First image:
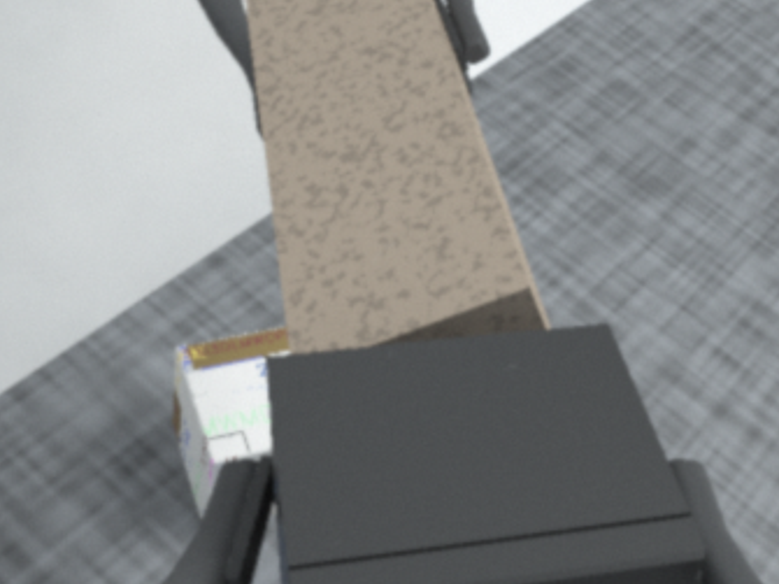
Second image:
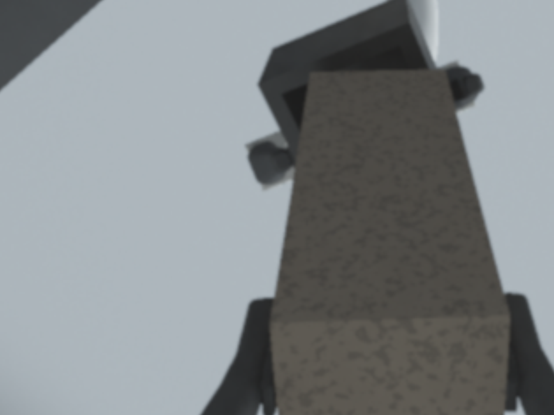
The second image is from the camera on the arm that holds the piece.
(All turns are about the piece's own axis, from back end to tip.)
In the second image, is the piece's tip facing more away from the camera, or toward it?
away
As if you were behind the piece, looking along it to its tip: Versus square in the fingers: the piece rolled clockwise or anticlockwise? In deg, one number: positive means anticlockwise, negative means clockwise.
0
